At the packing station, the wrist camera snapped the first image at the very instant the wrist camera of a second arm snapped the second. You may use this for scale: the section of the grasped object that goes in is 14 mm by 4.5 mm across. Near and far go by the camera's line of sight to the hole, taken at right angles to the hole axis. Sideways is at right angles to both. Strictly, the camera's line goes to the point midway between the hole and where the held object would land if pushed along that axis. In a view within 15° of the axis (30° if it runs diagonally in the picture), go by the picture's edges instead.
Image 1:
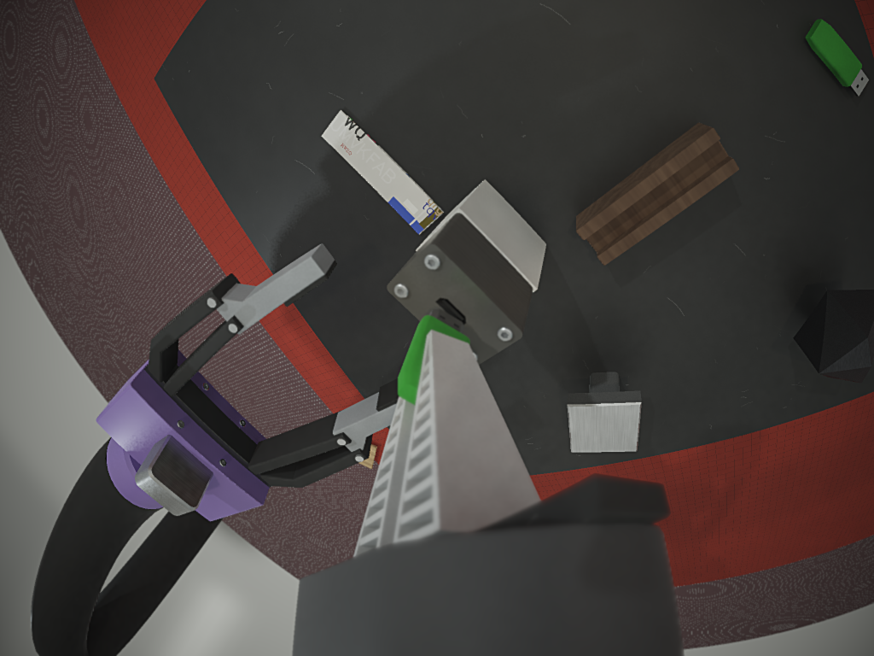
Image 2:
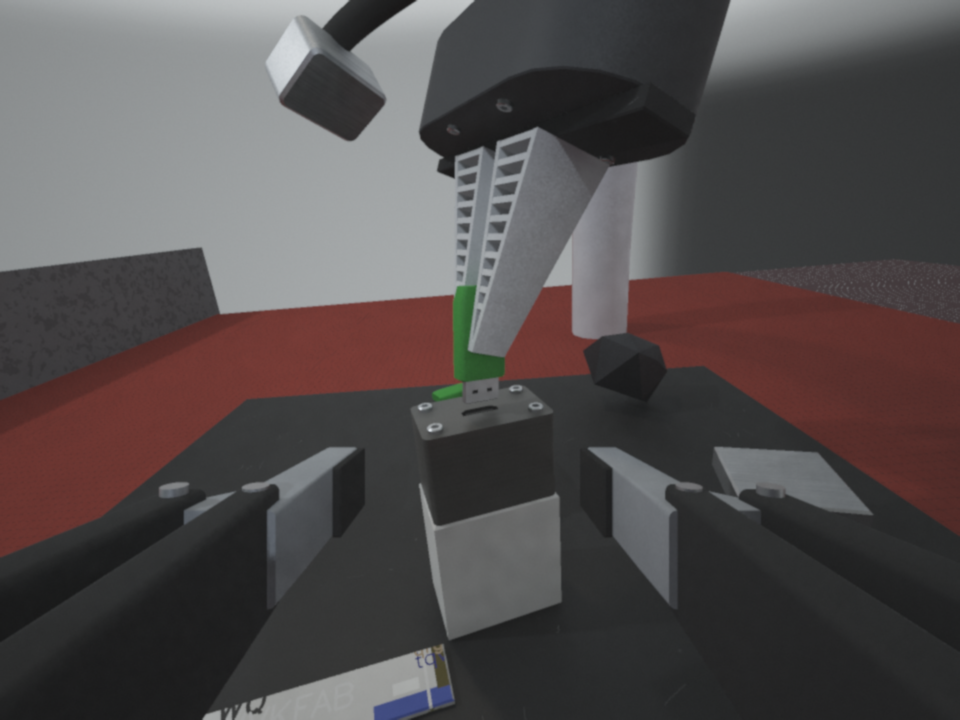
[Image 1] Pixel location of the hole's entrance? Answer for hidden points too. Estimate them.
(452, 311)
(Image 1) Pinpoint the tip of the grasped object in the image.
(448, 319)
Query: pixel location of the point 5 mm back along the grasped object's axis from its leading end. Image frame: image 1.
(446, 326)
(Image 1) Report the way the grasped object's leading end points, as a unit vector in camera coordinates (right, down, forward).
[0.18, -0.58, 0.79]
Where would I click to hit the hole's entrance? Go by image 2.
(479, 410)
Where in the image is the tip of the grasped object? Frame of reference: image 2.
(479, 399)
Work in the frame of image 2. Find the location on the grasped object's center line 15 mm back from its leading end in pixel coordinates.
(479, 361)
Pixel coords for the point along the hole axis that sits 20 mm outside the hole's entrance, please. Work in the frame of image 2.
(475, 361)
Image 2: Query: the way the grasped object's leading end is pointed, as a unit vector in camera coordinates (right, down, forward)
[0.00, 0.98, 0.22]
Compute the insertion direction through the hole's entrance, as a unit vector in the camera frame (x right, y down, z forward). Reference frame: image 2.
[0.08, 0.94, 0.32]
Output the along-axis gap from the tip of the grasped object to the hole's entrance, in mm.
4.6 mm
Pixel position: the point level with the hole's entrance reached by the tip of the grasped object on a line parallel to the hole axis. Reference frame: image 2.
(480, 410)
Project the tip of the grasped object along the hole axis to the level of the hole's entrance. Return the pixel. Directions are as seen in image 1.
(451, 312)
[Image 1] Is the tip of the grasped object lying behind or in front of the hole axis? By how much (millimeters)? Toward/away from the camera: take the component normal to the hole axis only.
behind, 0.8 mm
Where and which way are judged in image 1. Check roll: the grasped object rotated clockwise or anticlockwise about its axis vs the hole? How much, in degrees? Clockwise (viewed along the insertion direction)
anticlockwise, 11.5°
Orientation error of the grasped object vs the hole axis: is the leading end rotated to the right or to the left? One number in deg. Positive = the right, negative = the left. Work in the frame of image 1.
-7.2
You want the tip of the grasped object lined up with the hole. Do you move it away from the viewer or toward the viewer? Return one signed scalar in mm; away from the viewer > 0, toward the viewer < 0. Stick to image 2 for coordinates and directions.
0.6
